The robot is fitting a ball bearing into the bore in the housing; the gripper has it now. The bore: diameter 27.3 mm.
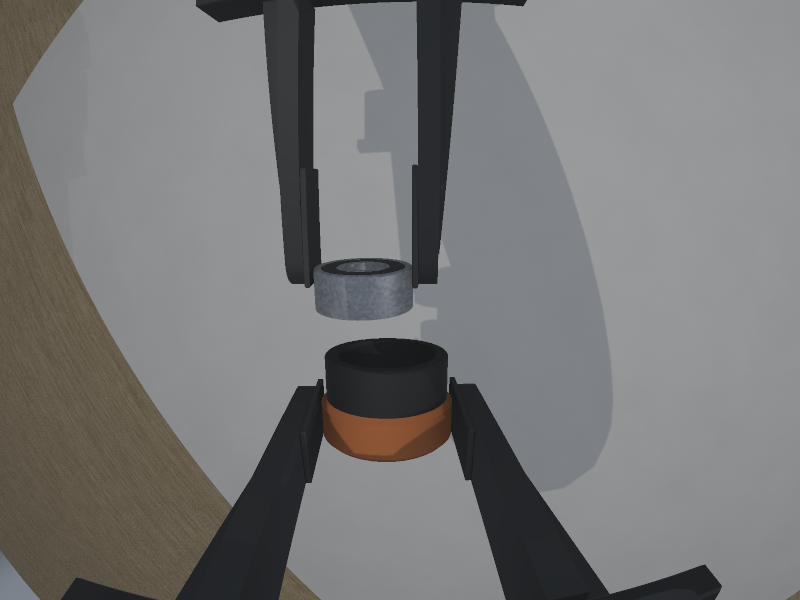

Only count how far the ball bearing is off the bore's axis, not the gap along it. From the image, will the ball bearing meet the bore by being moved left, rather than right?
No
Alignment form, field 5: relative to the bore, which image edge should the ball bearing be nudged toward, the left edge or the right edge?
Right edge
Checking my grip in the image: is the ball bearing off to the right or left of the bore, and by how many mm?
Left, 5.8 mm
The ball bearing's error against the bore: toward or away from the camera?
Away
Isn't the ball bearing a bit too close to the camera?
No
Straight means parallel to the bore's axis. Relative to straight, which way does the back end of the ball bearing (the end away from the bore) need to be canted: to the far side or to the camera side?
Far side
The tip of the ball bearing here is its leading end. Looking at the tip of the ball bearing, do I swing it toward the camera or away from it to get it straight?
Toward
